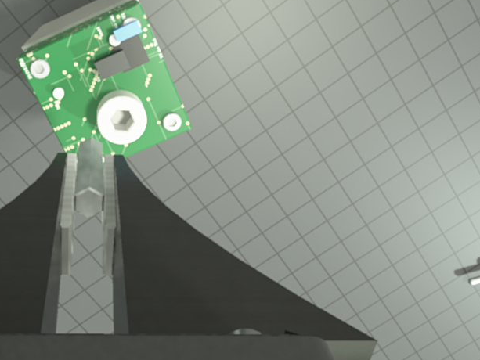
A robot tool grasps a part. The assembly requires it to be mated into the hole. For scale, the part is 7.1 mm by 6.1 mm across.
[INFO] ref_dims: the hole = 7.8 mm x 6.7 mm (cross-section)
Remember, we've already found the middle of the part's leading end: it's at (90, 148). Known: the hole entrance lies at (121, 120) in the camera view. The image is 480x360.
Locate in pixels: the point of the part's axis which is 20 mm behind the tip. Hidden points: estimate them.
(89, 176)

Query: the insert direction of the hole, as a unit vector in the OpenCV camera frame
[-0.07, -0.33, 0.94]

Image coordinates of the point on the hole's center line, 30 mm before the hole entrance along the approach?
(127, 152)

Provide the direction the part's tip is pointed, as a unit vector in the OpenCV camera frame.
[-0.07, -0.33, 0.94]

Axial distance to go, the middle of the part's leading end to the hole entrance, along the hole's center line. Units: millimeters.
24 mm

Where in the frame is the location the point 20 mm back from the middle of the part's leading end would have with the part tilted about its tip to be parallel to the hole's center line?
(90, 176)

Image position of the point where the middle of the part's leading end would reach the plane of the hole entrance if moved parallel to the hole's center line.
(91, 124)

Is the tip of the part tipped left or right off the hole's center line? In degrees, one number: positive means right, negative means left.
0

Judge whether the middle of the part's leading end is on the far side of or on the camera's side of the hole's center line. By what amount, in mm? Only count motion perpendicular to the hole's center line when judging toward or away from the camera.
0 mm

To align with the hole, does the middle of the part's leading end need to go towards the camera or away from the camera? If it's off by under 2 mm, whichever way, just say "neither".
neither

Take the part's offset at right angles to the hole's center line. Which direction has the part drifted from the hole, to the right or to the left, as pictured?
It has drifted to the left.

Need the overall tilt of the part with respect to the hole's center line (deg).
0

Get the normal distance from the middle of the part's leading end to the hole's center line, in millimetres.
10
